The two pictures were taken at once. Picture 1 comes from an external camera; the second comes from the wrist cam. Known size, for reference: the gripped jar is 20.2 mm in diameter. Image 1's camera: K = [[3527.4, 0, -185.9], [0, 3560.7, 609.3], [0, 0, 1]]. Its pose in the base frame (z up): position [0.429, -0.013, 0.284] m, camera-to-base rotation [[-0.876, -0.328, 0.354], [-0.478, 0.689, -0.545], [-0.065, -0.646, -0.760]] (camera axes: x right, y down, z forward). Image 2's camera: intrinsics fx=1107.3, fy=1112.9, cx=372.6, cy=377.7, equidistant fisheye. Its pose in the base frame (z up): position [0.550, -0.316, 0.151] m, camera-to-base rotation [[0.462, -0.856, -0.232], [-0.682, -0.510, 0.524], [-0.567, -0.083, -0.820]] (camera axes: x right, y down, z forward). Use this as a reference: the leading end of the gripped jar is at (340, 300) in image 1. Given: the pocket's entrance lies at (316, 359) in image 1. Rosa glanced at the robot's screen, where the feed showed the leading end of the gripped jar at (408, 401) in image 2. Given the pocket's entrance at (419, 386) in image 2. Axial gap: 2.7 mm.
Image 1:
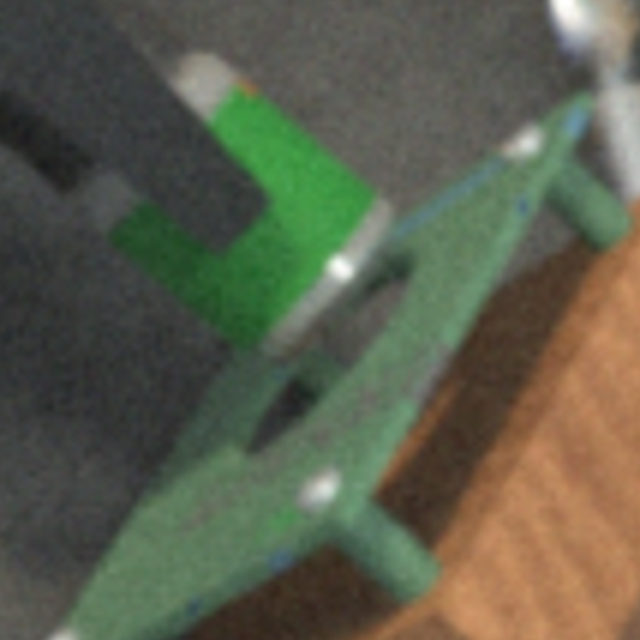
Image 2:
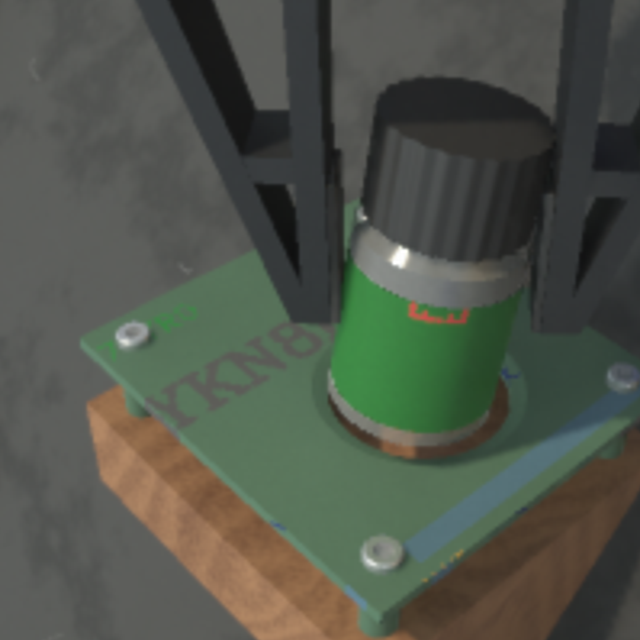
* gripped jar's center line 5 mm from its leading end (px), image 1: (302, 268)
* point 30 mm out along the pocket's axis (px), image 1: (97, 156)
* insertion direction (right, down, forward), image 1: [0.74, 0.65, 0.17]
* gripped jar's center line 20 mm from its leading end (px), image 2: (435, 268)
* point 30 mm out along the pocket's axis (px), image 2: (436, 189)
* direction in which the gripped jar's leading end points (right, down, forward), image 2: [-0.14, 0.76, 0.63]
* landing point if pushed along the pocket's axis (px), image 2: (406, 417)
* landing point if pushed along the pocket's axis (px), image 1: (360, 318)

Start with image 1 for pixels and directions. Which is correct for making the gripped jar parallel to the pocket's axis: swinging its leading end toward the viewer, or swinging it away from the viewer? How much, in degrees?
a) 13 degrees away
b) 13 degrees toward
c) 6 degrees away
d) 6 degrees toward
c

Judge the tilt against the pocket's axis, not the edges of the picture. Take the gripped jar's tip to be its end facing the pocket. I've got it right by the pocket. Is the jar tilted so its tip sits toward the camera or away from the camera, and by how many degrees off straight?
Tip toward the camera, 6°

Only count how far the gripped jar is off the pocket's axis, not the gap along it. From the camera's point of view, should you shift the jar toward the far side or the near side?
The far side
